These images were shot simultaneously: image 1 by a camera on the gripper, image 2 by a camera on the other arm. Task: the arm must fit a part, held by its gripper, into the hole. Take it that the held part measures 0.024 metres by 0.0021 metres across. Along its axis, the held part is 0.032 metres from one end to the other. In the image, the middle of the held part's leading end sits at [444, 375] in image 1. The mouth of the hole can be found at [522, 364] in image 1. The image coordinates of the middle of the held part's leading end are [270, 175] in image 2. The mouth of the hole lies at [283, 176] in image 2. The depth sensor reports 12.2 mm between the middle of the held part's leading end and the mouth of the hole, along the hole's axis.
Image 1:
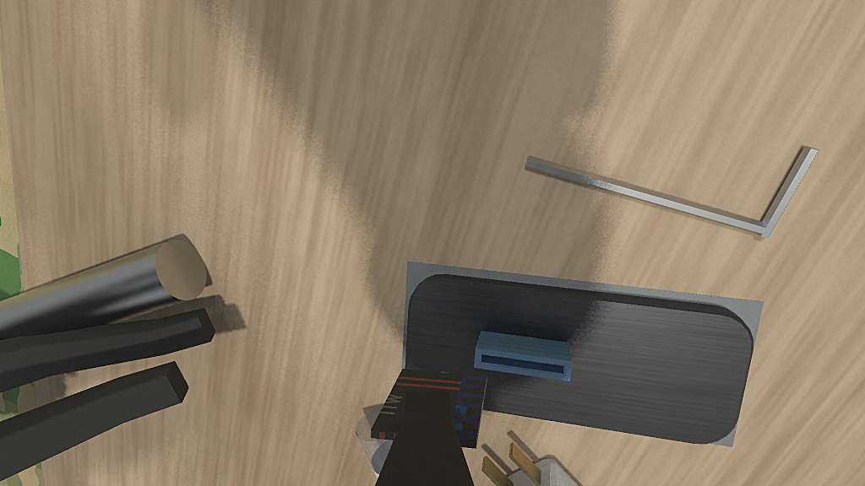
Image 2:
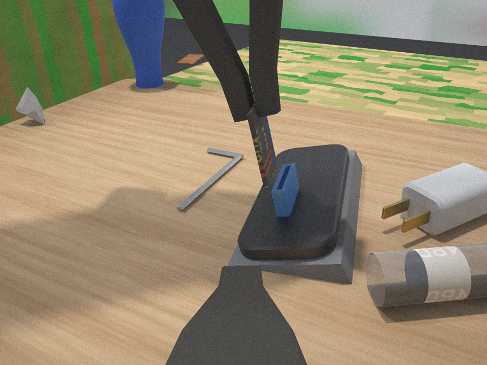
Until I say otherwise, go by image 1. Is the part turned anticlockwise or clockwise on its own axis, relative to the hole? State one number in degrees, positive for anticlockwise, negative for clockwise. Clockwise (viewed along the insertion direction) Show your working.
Across its leading end, its midline runs from [402, 371] to [487, 378]
Matched to the hole, that would run from [402, 369] to [486, 380]
So it's rolled about 4° anticlockwise
So: +4
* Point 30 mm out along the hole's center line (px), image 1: [518, 418]
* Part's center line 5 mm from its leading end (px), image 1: [441, 383]
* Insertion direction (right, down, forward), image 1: [0.20, -0.21, 0.96]
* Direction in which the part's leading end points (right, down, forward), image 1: [0.17, -0.21, 0.96]
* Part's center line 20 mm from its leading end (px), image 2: [261, 132]
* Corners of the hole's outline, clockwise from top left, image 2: [285, 165], [290, 165], [281, 188], [276, 189]
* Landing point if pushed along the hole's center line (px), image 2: [276, 199]
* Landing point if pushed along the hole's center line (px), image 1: [451, 356]
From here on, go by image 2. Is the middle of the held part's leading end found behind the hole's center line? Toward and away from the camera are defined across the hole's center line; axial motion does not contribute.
No
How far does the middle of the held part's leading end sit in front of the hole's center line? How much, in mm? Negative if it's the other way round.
+20.5
